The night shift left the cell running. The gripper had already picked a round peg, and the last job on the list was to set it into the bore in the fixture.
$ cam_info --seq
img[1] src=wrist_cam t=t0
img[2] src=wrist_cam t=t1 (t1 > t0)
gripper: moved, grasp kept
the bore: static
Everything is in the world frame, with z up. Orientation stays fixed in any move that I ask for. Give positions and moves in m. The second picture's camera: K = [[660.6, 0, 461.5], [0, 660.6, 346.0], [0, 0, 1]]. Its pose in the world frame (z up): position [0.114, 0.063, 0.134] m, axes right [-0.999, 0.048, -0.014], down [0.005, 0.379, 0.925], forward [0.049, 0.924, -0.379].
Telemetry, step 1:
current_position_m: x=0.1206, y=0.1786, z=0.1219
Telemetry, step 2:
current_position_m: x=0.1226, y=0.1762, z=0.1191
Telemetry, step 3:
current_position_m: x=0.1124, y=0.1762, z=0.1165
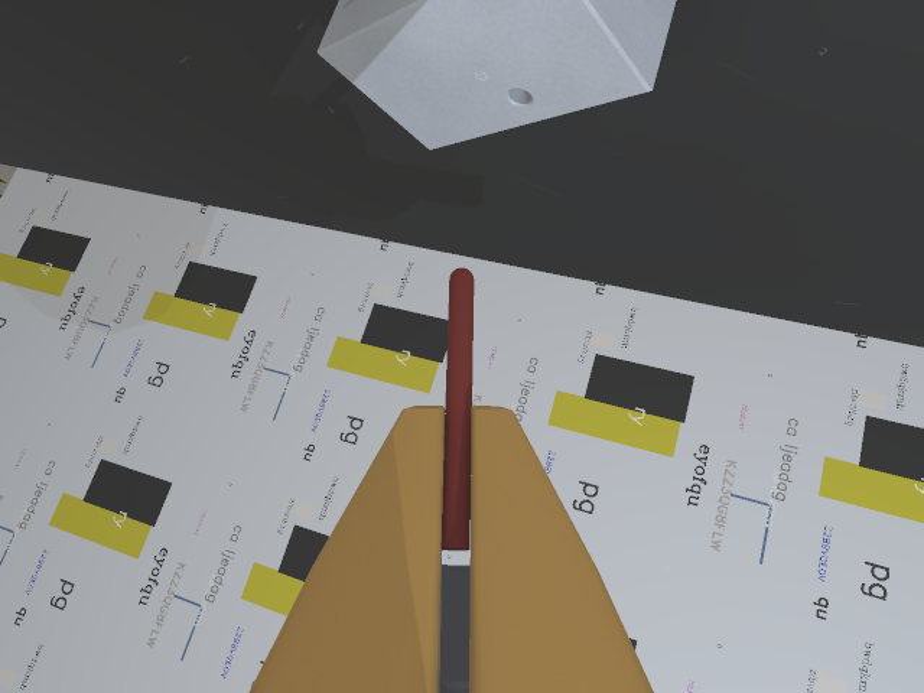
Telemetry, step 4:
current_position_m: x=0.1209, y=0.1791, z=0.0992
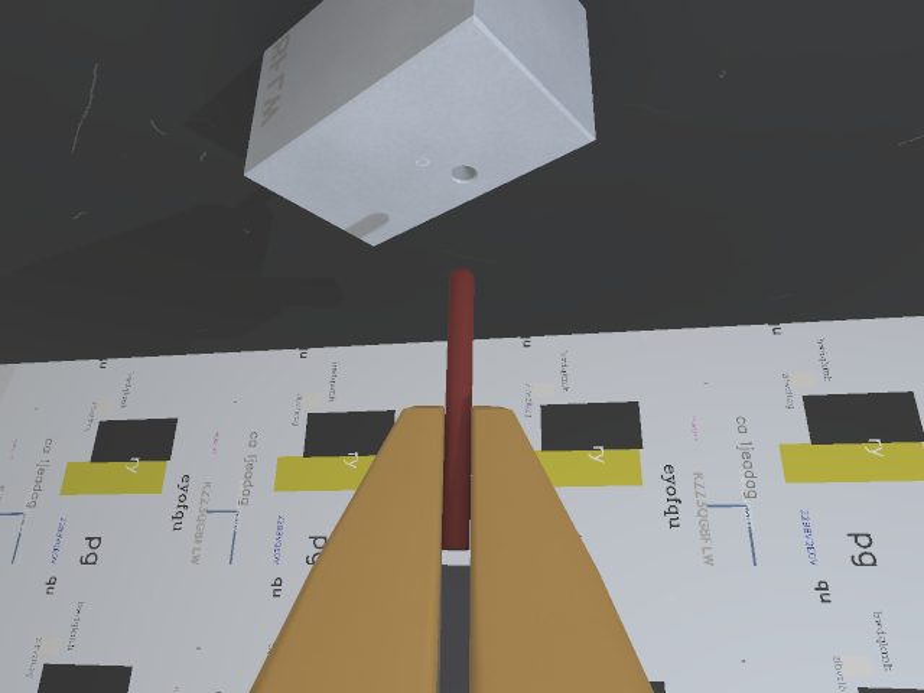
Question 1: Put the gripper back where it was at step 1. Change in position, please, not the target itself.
x=-0.0003, y=-0.0005, z=0.0227

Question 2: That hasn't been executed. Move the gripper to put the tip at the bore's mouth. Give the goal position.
x=0.1210, y=0.1812, z=0.0746

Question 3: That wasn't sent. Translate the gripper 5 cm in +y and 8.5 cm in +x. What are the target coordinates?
x=0.2059, y=0.2291, z=0.0992
